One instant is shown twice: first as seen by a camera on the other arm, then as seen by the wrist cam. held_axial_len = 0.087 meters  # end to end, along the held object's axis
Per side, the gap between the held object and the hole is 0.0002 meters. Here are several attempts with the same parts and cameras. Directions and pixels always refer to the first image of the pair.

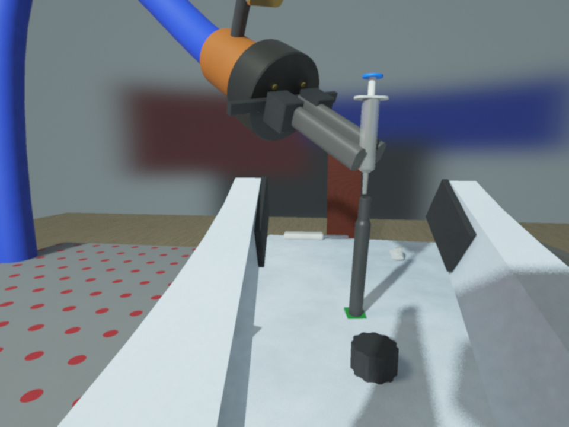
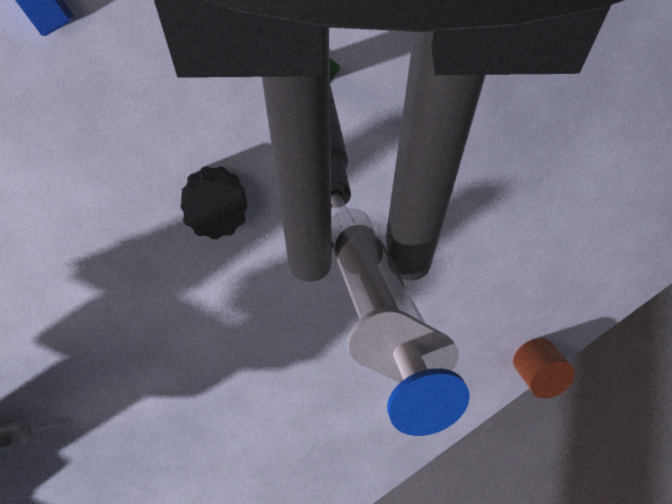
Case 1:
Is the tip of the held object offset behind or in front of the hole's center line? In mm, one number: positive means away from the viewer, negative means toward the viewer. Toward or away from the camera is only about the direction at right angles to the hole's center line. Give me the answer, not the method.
0.1

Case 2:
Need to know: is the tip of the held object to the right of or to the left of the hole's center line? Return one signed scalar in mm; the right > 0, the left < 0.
-1.0

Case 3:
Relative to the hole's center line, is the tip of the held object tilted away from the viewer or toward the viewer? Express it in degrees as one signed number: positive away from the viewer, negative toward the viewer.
-8

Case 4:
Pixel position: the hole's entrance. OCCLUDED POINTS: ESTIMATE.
(365, 197)

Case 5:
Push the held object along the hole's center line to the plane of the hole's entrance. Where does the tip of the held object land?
(364, 197)

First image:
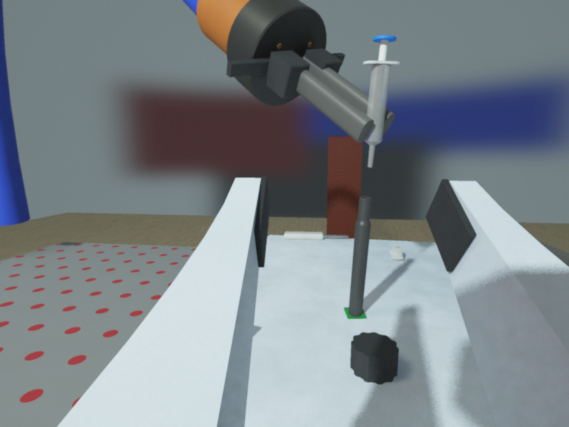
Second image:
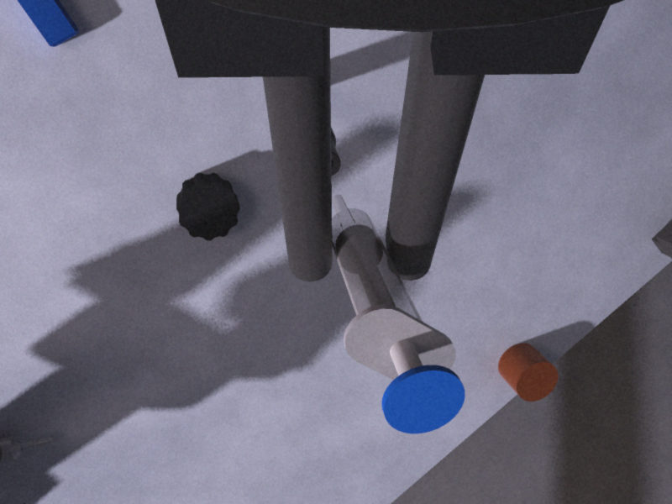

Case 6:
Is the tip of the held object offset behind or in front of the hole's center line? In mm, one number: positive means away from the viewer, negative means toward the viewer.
-1.1

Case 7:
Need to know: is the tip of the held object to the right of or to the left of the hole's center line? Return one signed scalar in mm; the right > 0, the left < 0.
1.3

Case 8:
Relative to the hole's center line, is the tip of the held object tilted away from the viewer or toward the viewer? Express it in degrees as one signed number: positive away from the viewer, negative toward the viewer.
-2

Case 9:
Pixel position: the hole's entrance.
(365, 197)

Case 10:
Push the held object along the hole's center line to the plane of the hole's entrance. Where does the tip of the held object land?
(367, 198)

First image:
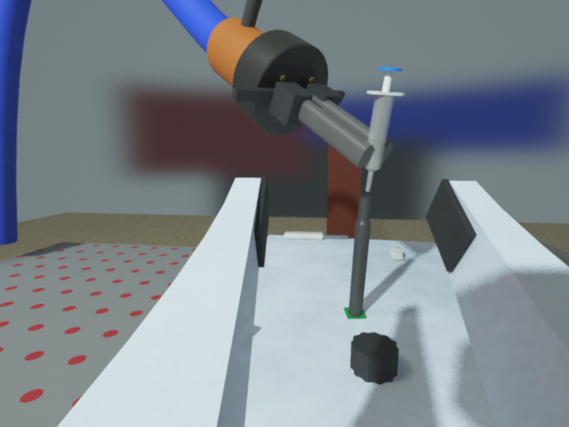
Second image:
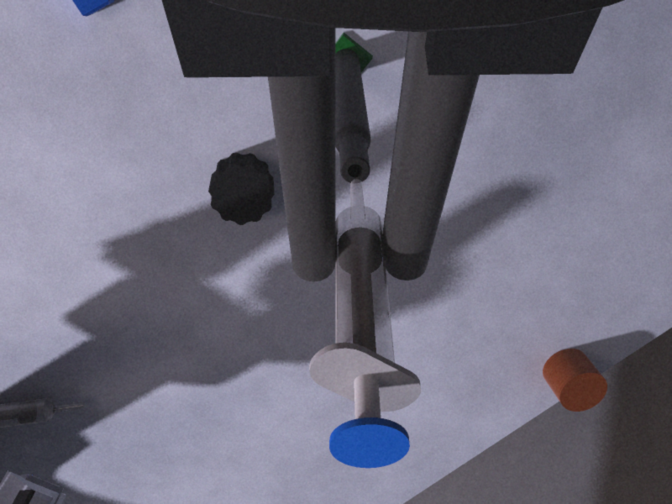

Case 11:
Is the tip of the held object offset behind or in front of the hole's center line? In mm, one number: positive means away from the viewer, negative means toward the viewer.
-0.7

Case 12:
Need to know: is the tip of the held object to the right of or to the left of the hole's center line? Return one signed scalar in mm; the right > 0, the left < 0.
1.2

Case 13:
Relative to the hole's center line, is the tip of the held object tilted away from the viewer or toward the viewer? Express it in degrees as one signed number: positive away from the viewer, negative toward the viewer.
4

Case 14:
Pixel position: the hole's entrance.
(365, 197)

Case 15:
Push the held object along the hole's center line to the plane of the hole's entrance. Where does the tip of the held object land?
(367, 197)

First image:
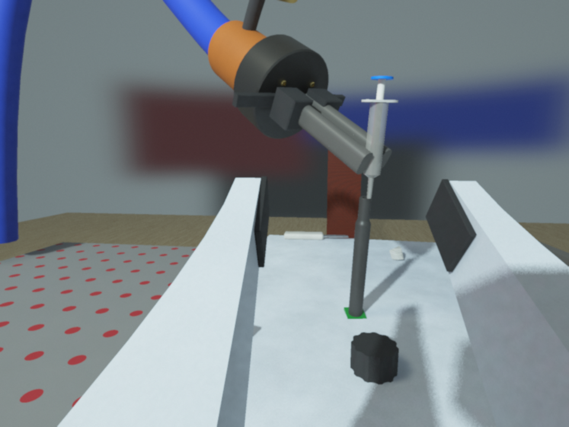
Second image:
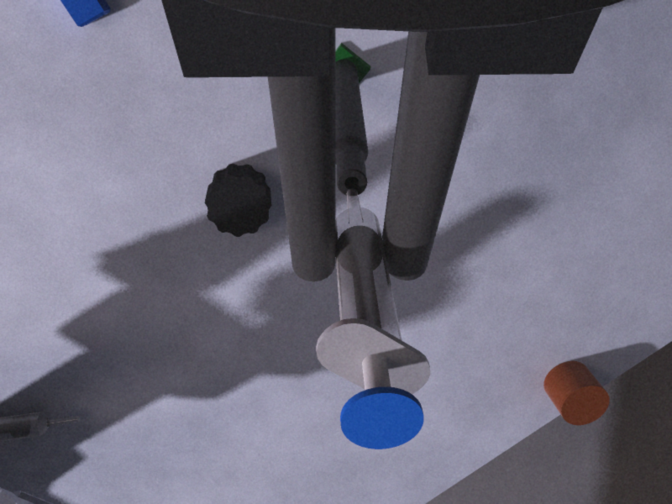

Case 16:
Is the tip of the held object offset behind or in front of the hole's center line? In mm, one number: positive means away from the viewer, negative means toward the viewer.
-1.9

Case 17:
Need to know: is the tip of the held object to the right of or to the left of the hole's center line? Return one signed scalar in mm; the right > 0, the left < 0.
2.7

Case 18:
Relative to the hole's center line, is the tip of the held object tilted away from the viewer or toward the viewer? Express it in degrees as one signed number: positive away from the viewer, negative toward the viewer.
-1

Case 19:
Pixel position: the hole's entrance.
(365, 197)

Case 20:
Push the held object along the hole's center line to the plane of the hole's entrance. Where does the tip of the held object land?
(369, 198)

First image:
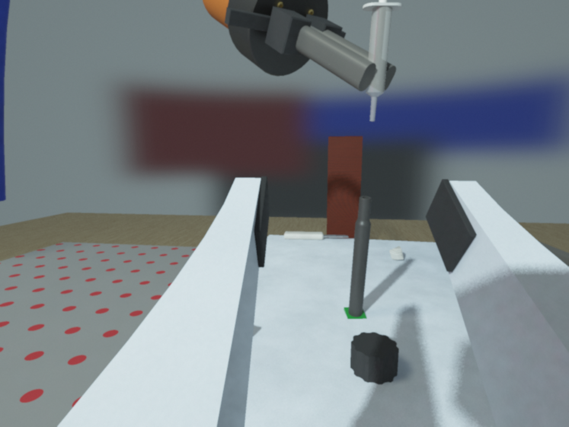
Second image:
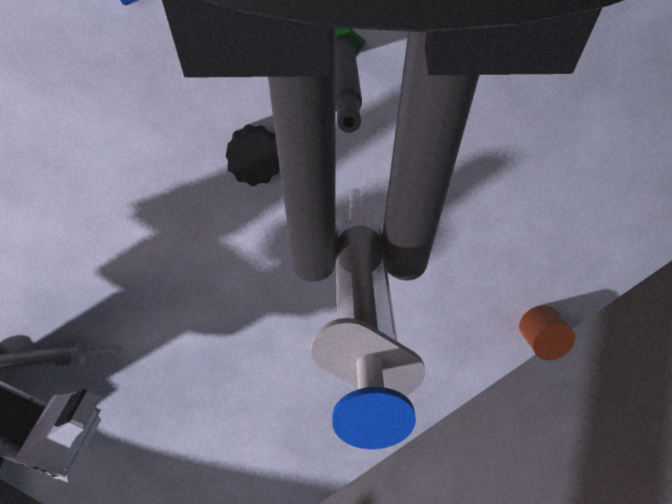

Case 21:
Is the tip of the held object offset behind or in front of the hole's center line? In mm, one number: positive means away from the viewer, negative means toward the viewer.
0.0

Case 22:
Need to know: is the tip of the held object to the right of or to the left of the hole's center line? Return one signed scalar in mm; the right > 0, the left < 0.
0.0

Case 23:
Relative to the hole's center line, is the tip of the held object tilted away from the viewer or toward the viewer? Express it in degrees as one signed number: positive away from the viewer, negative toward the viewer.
0

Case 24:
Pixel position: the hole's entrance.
(365, 197)

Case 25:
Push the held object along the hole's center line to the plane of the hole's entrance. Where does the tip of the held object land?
(365, 197)
